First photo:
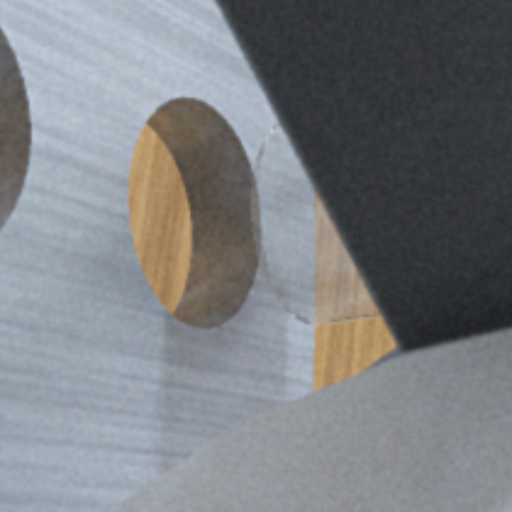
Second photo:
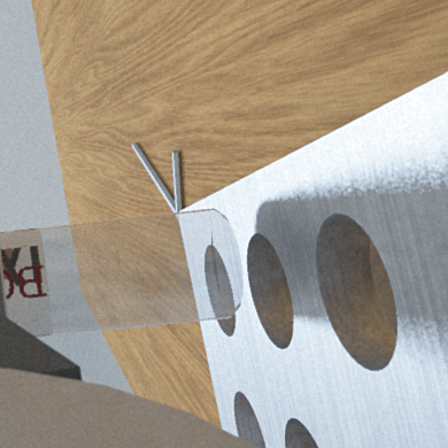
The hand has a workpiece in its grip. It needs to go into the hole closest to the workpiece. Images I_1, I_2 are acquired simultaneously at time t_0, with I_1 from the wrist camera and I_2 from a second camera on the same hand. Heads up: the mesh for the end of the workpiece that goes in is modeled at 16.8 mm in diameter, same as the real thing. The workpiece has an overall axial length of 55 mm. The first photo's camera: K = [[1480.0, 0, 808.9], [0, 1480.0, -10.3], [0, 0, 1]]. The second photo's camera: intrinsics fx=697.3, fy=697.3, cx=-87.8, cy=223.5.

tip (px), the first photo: (297, 219)
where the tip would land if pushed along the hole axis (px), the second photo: (261, 256)
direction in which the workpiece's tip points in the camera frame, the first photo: [-0.98, 0.16, 0.08]
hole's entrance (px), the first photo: (199, 211)
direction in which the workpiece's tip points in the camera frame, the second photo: [0.98, -0.12, -0.15]
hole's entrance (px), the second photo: (268, 290)
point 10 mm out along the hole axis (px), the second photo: (199, 301)
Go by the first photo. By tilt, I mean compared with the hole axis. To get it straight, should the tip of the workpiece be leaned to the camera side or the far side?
Lean it 3° to the far side.
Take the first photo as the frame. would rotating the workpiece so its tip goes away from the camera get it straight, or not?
yes
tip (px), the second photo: (226, 262)
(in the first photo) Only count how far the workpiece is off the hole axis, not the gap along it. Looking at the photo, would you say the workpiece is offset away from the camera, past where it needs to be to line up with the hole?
Yes
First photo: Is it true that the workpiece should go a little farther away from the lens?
No
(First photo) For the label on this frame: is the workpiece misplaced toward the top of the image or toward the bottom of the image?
Bottom
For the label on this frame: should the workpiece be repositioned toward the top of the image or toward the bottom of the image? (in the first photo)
Top
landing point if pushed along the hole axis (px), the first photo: (237, 229)
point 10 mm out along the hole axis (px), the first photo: (322, 189)
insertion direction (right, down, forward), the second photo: [0.97, -0.17, -0.15]
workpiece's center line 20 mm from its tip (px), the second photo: (91, 276)
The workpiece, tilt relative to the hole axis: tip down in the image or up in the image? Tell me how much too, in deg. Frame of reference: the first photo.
1° up
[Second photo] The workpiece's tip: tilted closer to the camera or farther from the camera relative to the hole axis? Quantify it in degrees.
0°
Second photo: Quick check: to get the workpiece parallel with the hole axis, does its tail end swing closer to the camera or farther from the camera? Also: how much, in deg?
0°
